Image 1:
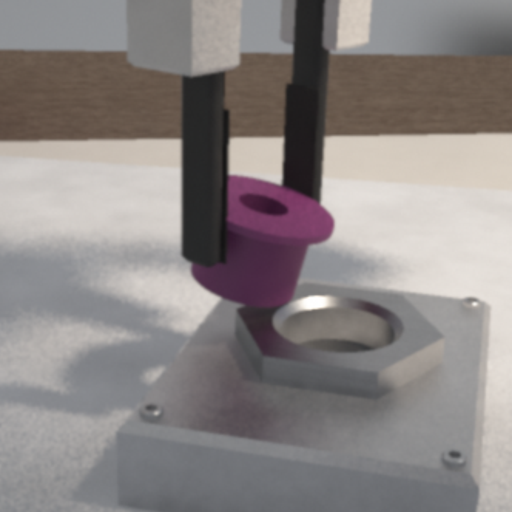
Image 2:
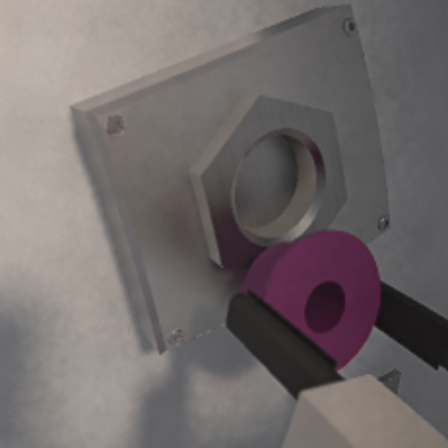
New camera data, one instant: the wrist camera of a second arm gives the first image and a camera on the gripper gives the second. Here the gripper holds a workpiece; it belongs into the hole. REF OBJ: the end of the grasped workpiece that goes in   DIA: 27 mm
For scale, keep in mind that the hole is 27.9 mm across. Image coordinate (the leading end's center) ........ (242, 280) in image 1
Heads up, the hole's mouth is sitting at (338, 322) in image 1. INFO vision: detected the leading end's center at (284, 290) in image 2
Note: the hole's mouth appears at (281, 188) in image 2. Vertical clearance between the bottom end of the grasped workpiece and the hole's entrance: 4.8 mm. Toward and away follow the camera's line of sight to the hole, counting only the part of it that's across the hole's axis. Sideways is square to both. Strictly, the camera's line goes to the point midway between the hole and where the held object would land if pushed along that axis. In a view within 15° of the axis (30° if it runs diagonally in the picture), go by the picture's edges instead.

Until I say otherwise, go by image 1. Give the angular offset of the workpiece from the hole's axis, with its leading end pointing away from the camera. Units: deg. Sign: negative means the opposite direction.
2
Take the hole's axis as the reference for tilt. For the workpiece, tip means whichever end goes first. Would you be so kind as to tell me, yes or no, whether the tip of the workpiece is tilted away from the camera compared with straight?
Yes
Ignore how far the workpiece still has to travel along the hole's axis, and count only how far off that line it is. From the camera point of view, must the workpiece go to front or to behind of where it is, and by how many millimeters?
To front, 12.4 mm
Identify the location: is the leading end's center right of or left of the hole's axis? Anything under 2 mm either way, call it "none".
left
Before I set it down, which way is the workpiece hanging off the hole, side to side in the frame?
Left
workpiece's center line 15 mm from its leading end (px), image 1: (257, 226)
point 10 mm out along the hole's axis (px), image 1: (341, 284)
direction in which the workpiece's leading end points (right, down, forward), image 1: [-0.28, 0.89, 0.37]
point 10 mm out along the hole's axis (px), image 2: (302, 197)
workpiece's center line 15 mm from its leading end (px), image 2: (312, 302)
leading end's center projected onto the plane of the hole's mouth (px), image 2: (275, 284)
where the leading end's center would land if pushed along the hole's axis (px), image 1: (242, 297)
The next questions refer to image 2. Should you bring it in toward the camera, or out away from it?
In toward the camera
